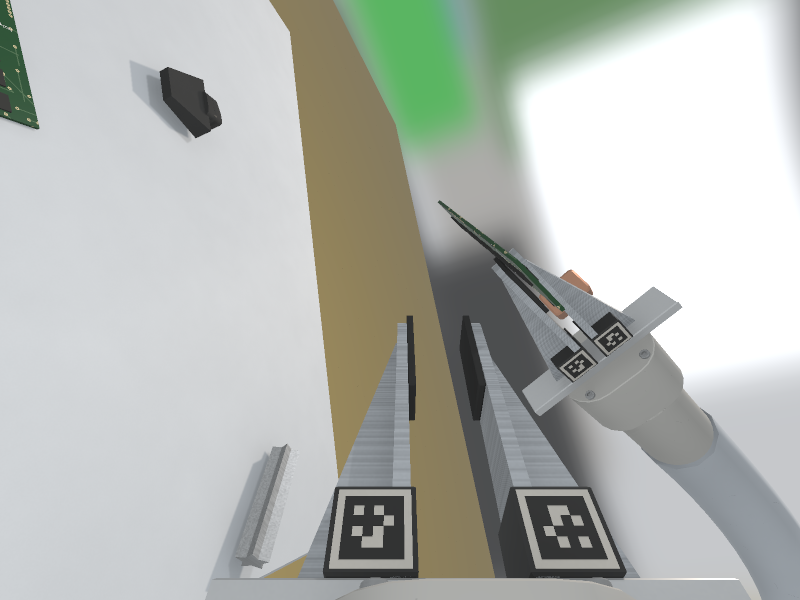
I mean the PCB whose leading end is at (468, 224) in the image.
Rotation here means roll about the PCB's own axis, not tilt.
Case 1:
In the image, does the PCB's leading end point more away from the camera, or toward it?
Toward

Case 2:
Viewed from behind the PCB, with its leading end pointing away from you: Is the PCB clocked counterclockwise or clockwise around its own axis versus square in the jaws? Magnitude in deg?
4° clockwise

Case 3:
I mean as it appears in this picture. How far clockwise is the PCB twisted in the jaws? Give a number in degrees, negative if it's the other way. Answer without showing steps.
-4
